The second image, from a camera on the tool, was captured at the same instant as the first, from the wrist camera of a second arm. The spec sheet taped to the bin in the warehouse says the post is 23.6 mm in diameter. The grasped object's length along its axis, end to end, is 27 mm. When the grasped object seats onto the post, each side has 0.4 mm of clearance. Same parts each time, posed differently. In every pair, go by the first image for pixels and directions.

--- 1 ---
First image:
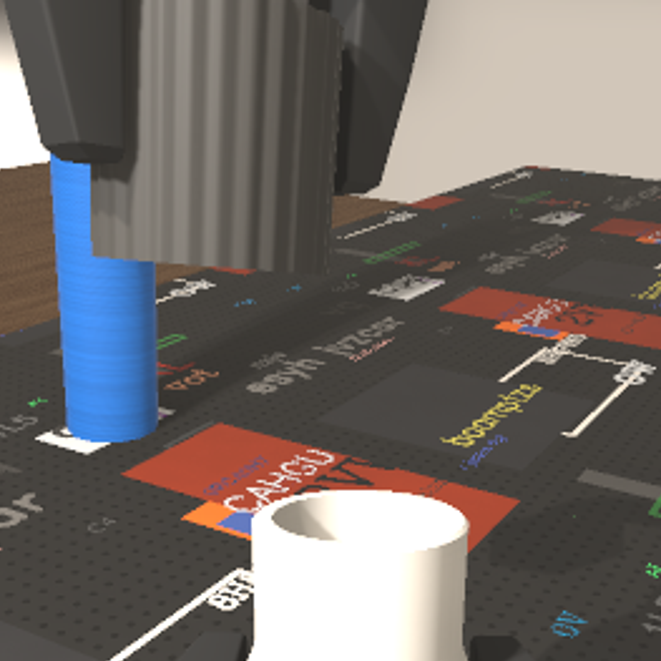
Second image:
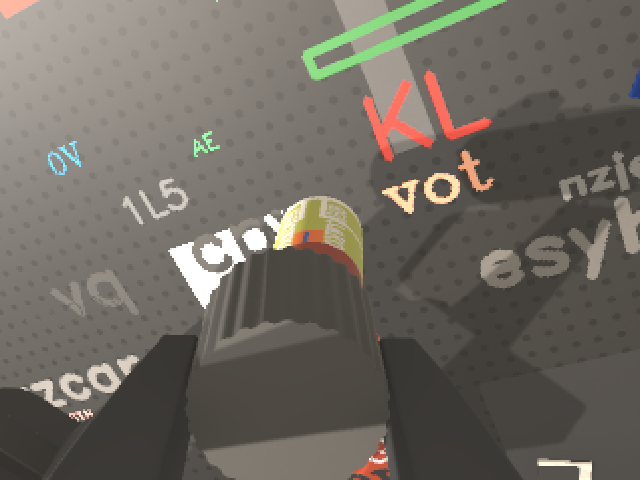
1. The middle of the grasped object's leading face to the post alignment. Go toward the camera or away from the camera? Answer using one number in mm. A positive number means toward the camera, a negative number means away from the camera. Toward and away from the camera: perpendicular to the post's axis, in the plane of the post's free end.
27.1

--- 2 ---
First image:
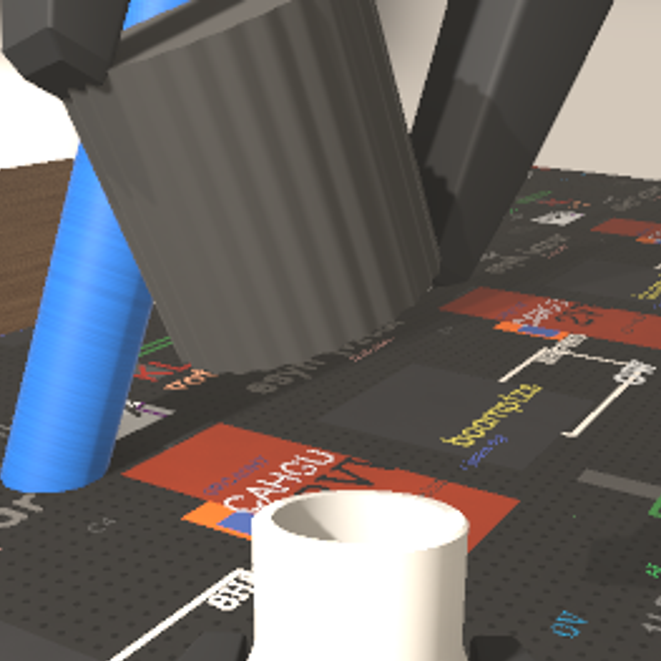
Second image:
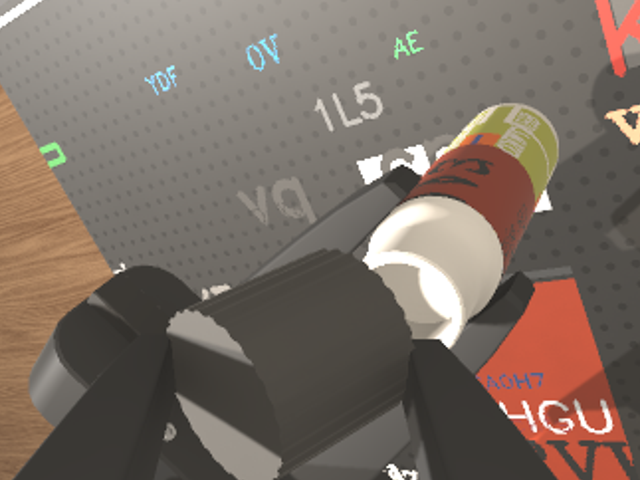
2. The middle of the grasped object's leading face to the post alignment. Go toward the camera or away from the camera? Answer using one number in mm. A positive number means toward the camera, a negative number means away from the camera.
3.8

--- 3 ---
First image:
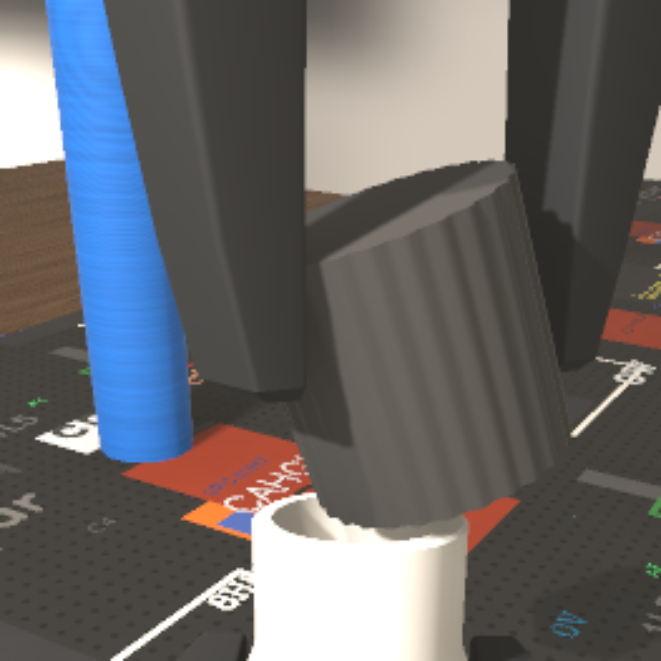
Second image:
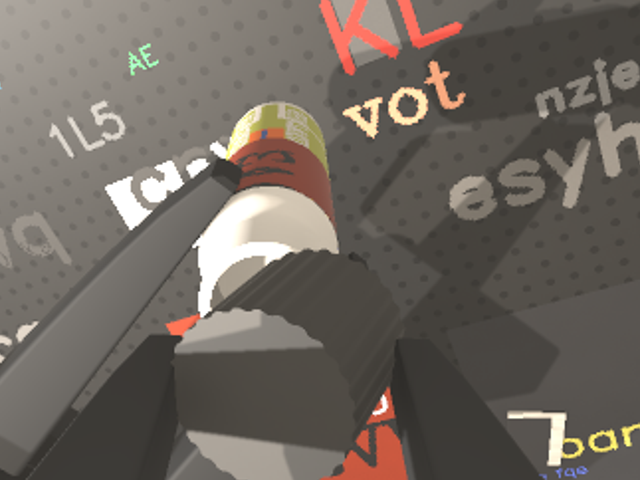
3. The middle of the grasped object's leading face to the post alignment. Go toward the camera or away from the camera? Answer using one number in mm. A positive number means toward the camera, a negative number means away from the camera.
4.9
